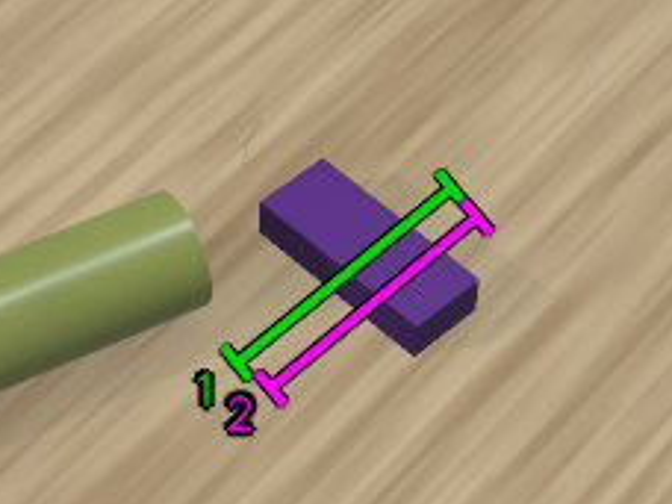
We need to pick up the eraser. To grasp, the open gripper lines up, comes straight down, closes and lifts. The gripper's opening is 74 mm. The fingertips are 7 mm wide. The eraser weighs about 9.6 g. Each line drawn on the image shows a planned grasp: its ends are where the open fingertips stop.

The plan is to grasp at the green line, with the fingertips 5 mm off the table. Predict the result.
It's held firmly, and lifts cleanly.
